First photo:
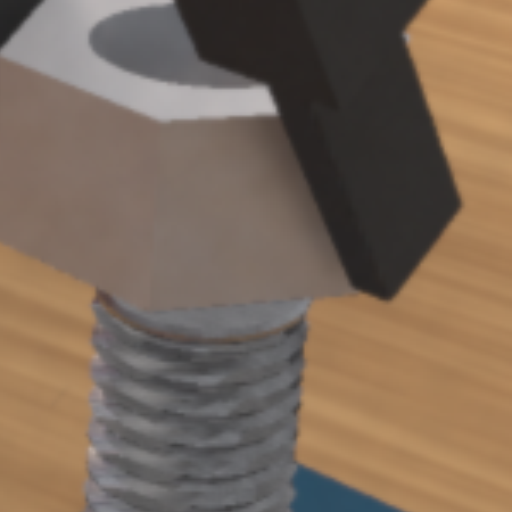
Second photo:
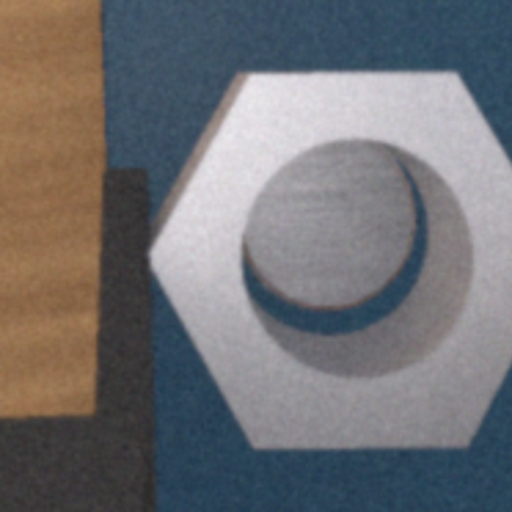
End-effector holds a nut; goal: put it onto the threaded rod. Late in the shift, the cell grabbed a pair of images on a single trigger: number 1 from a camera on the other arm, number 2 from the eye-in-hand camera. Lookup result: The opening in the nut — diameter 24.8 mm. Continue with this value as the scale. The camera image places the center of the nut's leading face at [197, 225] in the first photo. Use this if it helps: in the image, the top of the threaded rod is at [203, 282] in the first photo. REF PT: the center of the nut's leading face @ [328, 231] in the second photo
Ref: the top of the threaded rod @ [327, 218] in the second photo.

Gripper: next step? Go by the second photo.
Shift the nut 1 mm right and 1 mm up in the image. Then push it straight on.
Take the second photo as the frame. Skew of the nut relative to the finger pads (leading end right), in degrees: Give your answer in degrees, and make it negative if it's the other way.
0
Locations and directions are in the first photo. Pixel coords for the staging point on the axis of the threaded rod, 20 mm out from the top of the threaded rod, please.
[215, 109]
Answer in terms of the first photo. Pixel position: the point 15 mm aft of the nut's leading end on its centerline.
[205, 93]
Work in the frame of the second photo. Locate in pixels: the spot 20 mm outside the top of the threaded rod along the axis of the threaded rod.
[354, 241]
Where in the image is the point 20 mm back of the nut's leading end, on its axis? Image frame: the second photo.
[356, 256]
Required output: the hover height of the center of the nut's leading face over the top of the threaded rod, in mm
7 mm
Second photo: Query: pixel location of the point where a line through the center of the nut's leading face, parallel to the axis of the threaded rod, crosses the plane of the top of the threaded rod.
[320, 224]
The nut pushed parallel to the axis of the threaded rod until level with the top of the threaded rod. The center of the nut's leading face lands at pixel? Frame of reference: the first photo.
[193, 281]
